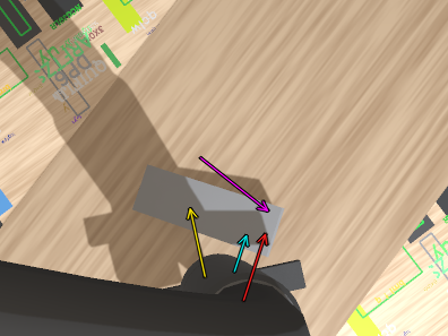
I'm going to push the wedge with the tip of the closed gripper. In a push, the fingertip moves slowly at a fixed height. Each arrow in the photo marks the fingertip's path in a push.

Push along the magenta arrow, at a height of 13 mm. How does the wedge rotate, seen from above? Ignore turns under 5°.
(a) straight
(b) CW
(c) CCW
b
